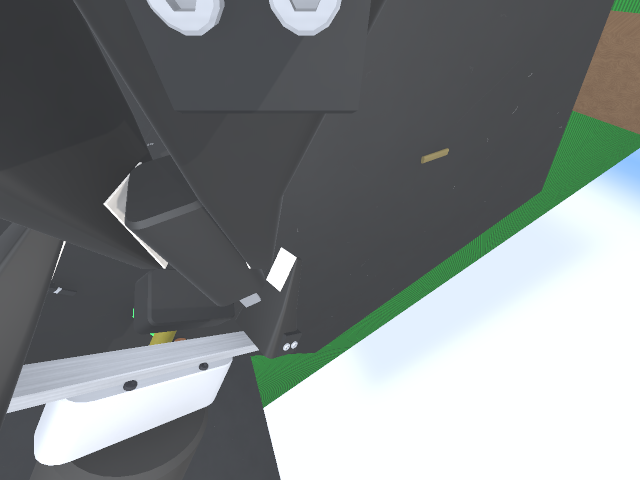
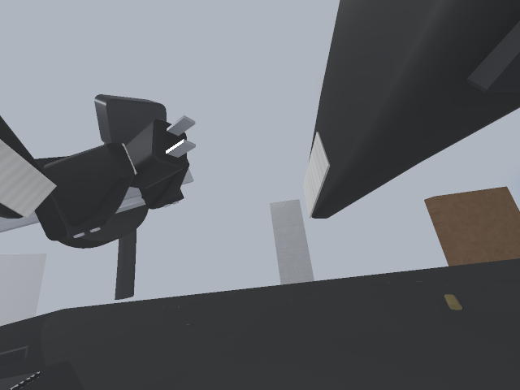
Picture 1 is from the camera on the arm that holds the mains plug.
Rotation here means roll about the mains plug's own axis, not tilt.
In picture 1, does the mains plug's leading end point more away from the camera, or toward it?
Away
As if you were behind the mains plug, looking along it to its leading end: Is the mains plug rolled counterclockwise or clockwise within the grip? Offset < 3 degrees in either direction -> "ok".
Counterclockwise
